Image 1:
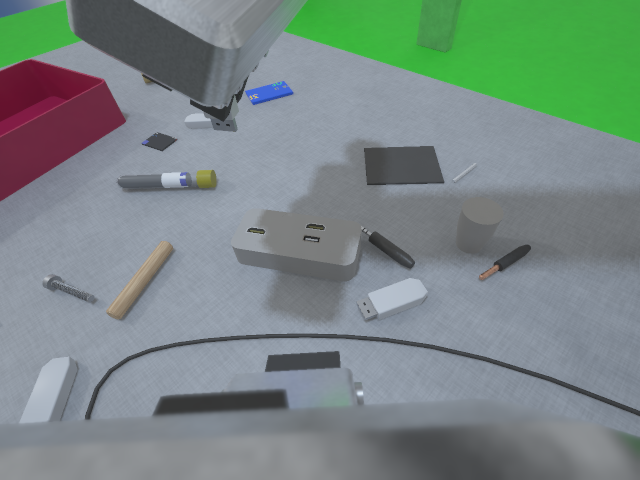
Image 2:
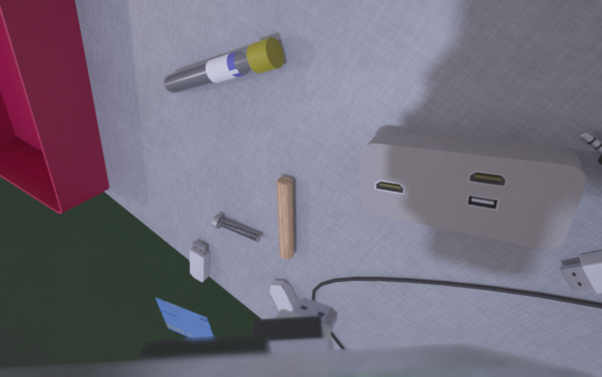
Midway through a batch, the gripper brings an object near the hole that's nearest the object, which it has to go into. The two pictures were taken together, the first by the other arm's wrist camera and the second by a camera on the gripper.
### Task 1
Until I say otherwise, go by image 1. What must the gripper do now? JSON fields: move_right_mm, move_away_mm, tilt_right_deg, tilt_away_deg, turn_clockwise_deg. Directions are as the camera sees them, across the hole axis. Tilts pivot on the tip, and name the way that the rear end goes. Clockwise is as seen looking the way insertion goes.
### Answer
{"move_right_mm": 0.0, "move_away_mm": 0.0, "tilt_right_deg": 0, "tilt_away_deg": 0, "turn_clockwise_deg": 0}

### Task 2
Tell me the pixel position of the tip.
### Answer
(226, 129)

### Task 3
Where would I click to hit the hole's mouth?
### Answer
(256, 230)

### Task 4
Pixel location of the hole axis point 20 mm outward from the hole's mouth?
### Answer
(251, 212)

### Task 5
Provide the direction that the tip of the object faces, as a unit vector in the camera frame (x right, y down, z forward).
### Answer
[0.06, 0.65, 0.76]

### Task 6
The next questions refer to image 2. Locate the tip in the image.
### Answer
(318, 306)

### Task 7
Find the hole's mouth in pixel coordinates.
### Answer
(389, 186)

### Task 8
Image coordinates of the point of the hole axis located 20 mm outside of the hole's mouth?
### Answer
(378, 205)

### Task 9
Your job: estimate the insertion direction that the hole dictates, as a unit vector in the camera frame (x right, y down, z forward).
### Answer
[0.46, -0.45, 0.76]

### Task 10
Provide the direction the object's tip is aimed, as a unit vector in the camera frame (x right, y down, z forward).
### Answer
[0.47, -0.45, 0.76]

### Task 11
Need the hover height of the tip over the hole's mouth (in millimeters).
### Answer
89 mm

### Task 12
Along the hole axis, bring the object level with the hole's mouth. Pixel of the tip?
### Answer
(389, 186)

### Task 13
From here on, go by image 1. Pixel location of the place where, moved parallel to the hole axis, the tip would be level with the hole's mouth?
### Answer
(256, 230)

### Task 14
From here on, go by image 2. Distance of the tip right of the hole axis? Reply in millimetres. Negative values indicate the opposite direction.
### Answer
0
